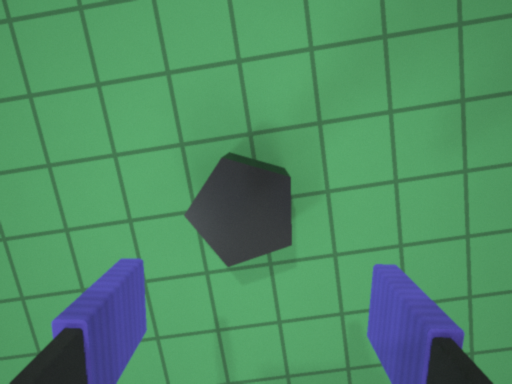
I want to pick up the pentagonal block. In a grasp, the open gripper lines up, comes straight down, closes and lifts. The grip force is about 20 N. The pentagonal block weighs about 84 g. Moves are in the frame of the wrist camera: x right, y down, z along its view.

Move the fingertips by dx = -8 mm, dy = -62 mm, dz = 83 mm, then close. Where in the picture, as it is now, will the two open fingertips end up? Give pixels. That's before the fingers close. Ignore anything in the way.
(181, 137) and (303, 140)

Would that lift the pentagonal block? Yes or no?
No
